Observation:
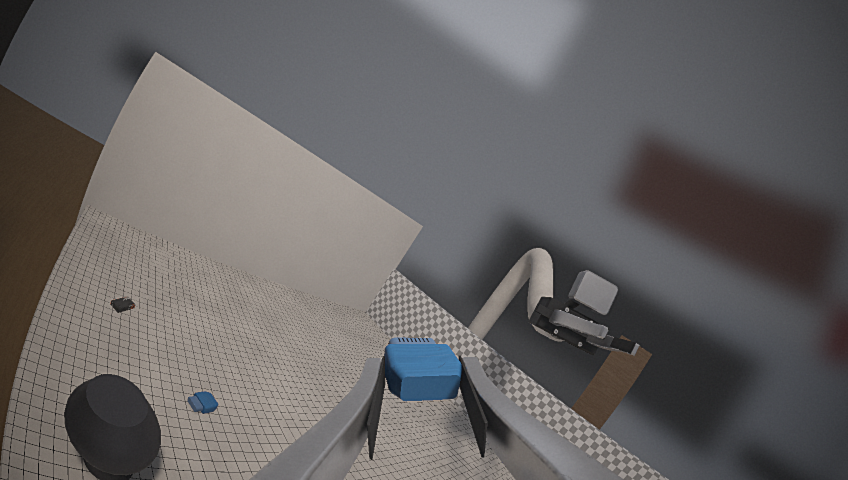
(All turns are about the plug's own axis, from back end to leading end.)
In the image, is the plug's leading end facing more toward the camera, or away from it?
away

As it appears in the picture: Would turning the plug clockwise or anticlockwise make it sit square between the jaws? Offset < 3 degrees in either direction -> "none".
anticlockwise

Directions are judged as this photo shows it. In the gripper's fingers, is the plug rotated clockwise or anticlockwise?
clockwise

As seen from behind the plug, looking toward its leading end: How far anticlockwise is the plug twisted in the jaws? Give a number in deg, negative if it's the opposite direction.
-6
